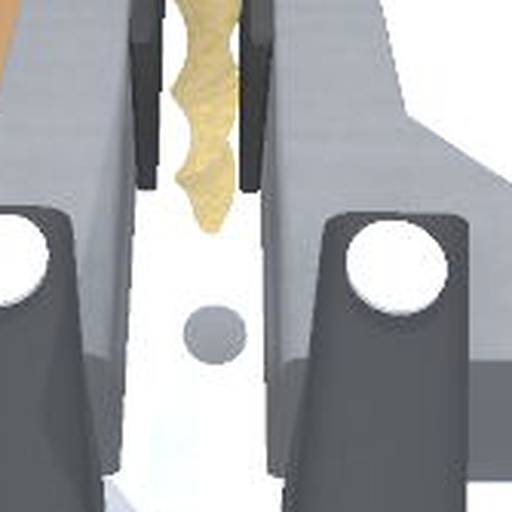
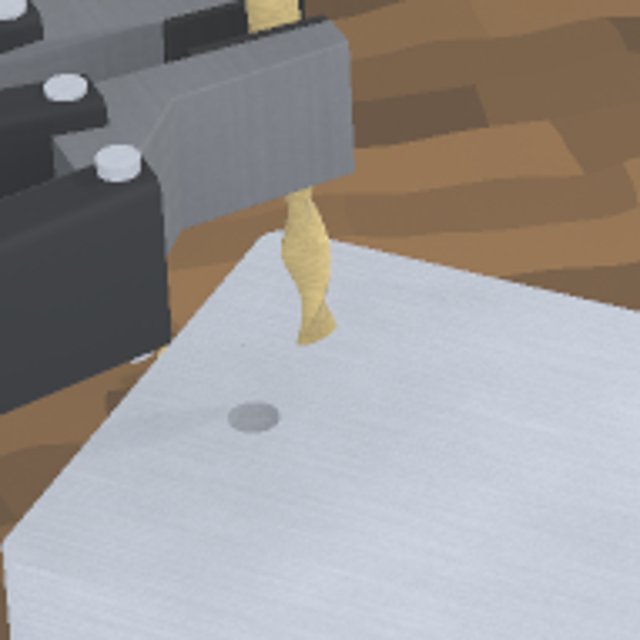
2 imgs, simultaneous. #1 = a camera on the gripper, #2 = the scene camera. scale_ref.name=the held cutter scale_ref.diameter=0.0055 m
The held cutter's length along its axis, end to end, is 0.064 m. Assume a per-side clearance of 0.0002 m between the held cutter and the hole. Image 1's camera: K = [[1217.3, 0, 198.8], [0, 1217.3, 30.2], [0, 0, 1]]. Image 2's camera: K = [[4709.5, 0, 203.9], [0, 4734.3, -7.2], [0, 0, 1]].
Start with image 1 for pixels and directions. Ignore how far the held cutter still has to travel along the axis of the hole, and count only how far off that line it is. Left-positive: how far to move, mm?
-1 mm
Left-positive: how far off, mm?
1 mm
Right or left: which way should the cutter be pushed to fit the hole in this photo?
It should be pushed to the right.
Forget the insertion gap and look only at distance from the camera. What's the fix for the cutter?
Move it toward the camera.
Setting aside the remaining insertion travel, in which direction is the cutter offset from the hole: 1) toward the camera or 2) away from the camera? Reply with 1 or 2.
2
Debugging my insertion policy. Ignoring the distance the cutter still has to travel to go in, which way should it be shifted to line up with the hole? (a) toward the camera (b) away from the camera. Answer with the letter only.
a
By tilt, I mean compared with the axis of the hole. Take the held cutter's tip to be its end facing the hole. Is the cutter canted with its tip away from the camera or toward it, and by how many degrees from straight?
Tip away from the camera, 4°
